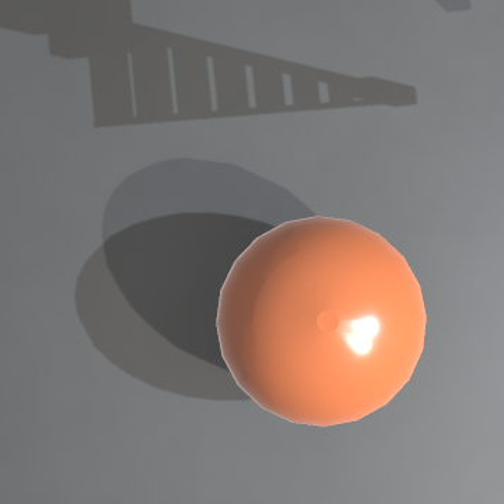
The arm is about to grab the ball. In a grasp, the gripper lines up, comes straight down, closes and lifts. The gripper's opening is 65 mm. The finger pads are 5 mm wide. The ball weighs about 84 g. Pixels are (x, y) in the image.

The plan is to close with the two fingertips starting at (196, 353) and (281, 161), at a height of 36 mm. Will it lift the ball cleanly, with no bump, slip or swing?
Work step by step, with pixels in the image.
Way in: clear.
The fingers overlap it by 11 mm from their tips.
They only catch its edge, so the first finger pushes it aside.
Answer: No
